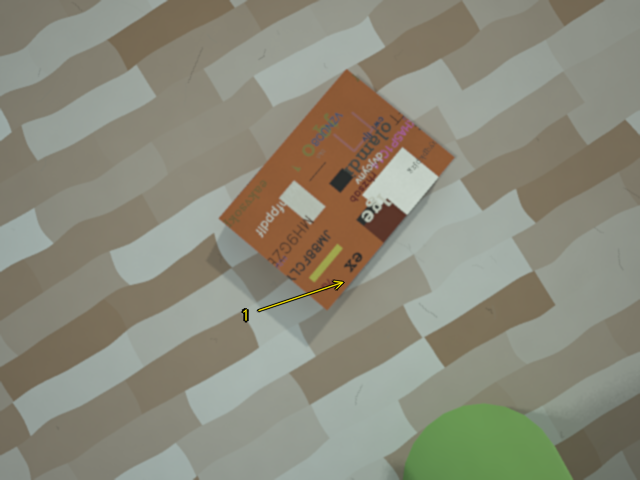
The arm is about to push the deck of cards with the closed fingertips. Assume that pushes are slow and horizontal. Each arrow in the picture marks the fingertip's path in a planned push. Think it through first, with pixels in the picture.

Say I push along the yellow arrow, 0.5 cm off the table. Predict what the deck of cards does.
Center of mass: [336, 191]
Path: [258, 310] to [342, 282]
Looking along the push, its line passes 4.0 cm right of the center of mass.
Pushing on the right turns it counterclockwise.
Answer: It slides, and turns counterclockwise by about 20° (seen from above).
